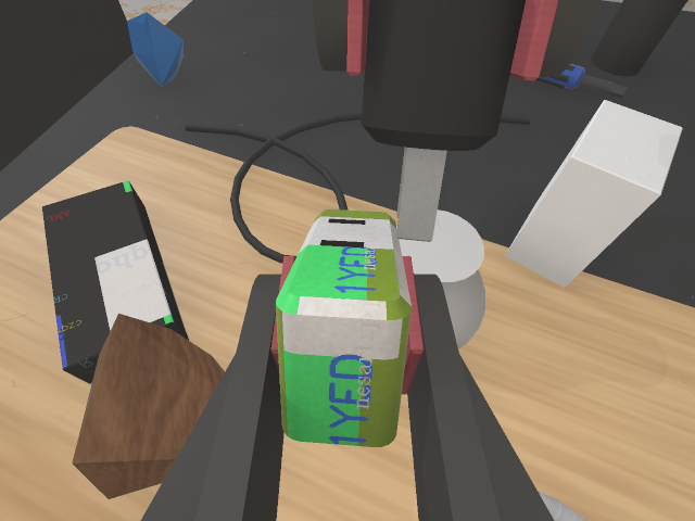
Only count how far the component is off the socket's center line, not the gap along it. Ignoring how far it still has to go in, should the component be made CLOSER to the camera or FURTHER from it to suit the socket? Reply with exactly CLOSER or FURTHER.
CLOSER
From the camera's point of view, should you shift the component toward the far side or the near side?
The near side
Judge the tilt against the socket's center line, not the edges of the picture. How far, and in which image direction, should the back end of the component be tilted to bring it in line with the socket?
2° to the left
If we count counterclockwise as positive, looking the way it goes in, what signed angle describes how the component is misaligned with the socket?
-4°
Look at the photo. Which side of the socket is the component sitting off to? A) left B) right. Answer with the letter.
B
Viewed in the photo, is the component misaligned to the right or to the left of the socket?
Right
